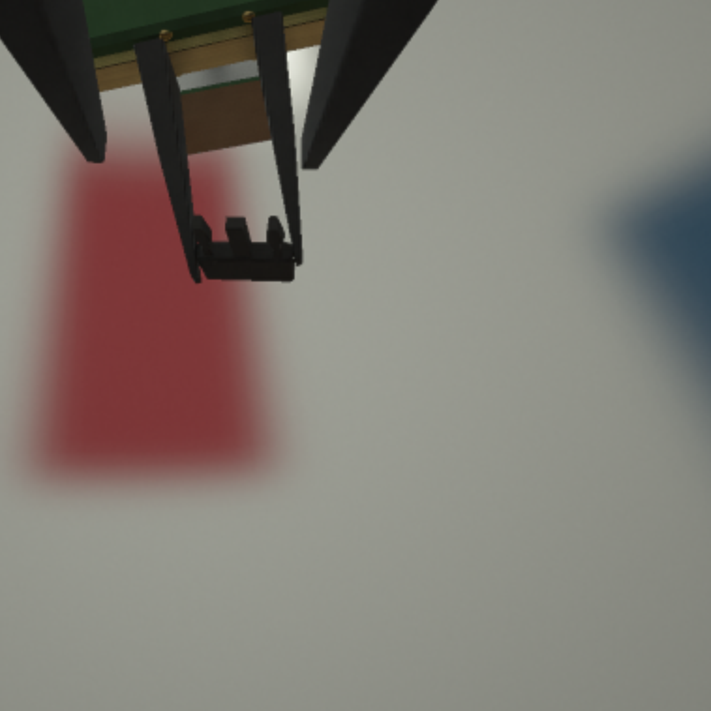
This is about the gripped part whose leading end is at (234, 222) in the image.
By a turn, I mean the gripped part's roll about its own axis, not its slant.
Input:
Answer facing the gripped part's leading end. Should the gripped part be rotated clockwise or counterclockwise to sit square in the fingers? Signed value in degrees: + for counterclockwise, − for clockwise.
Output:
12

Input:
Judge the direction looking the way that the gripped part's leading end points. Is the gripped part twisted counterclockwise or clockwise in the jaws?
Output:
counterclockwise

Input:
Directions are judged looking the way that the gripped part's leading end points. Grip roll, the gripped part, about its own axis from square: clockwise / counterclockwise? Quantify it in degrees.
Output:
counterclockwise, 12°

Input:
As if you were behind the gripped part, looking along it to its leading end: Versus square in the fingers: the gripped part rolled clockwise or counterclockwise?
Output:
counterclockwise
